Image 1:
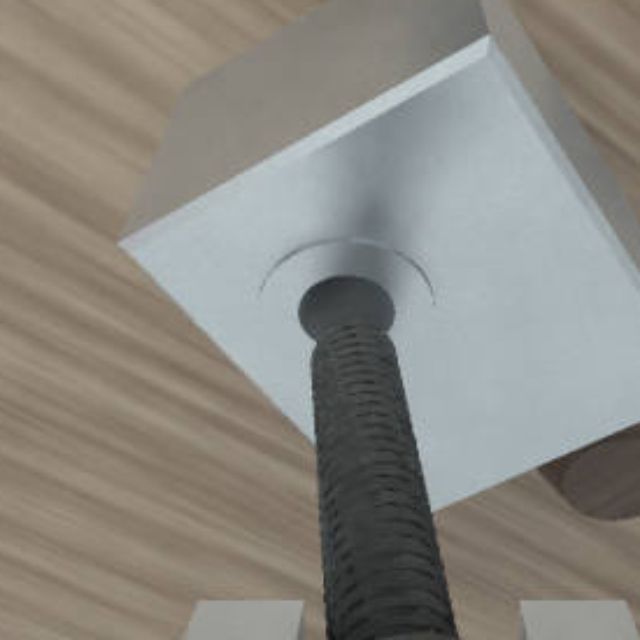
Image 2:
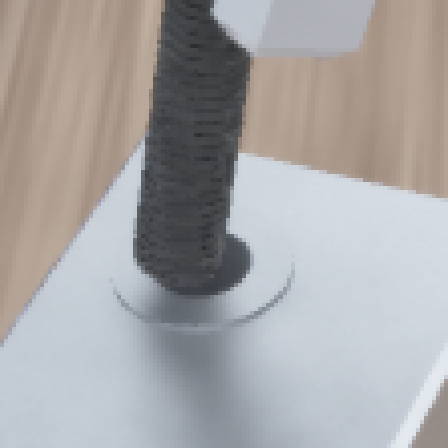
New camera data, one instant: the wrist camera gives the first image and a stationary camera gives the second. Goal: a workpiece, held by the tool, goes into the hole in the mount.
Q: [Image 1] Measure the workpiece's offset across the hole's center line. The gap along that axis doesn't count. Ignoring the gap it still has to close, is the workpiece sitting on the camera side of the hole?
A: No
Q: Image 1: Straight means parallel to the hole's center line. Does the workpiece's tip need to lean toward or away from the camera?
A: It needs to lean toward the camera.
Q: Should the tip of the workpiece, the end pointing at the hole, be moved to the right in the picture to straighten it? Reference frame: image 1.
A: Yes
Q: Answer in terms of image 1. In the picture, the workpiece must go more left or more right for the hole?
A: More left
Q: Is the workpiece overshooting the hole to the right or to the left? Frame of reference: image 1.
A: right
